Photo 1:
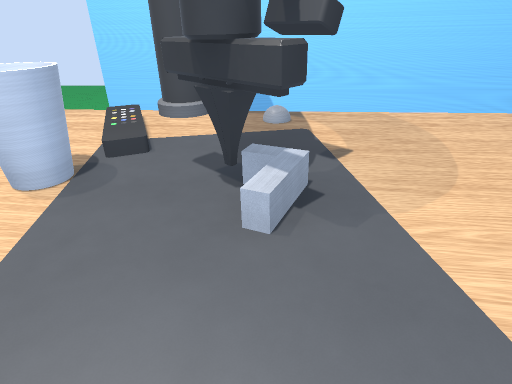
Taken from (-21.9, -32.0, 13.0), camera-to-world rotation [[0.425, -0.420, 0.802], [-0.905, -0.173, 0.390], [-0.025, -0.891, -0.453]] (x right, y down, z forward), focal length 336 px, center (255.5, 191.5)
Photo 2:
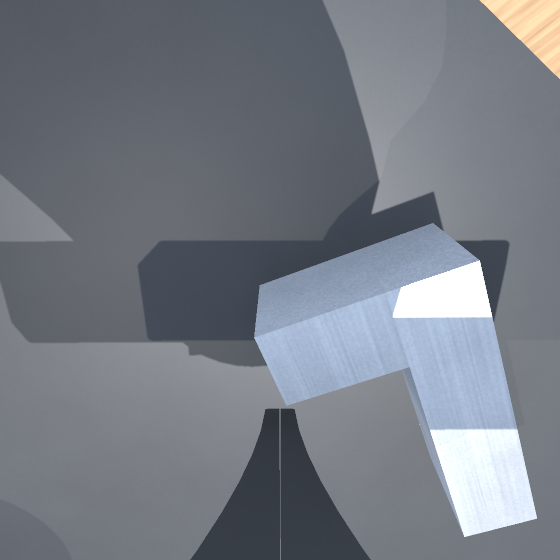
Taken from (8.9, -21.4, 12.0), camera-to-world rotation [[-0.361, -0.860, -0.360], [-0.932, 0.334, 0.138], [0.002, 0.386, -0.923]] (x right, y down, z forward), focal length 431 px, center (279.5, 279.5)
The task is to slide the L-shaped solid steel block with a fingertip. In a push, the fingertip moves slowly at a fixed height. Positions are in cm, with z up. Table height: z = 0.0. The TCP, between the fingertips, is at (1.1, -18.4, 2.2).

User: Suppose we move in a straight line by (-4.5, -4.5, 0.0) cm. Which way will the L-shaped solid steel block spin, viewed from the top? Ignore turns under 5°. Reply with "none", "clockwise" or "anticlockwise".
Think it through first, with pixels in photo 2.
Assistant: The push goes from (280, 416) to (468, 481).
In photo 2, it goes mostly right.
The center of mass is at (417, 367). Projected to the push's height, it's at (423, 379).
The push's line passes below the center of mass.
Pushing right, below the center of mass, turns it counterclockwise.
Answer: anticlockwise

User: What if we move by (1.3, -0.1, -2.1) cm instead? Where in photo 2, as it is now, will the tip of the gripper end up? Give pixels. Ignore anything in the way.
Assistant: (267, 341)
